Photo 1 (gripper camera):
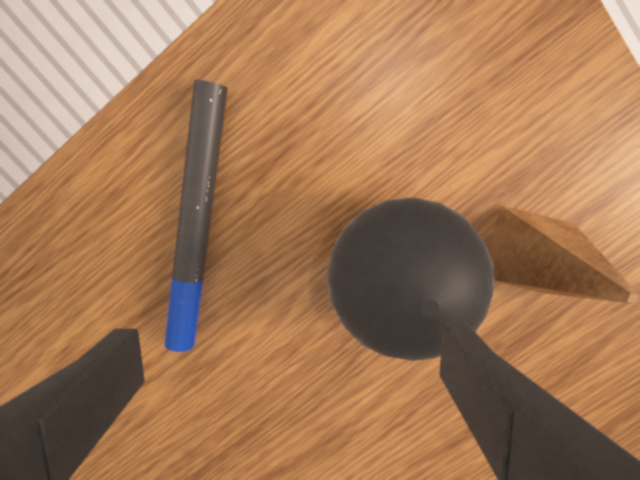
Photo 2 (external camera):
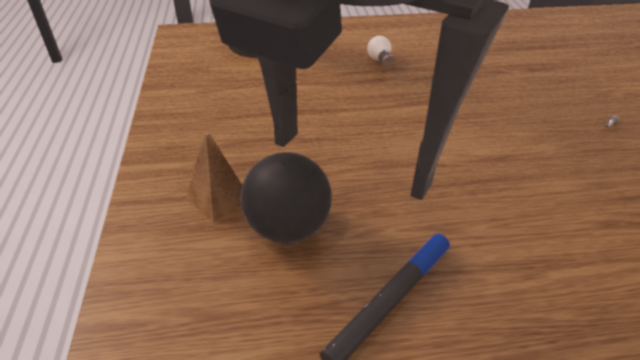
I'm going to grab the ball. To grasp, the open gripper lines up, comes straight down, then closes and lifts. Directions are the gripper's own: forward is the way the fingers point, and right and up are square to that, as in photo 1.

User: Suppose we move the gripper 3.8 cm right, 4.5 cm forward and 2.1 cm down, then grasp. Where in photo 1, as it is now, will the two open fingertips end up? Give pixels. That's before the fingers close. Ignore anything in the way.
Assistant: (275, 345) and (489, 341)

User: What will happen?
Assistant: It slips out as the fingers close.
